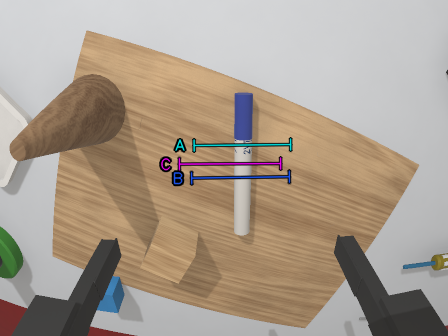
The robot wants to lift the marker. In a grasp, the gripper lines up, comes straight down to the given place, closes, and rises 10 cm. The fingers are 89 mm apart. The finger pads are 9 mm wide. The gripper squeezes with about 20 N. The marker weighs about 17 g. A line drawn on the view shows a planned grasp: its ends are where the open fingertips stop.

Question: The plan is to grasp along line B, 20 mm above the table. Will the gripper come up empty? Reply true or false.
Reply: true
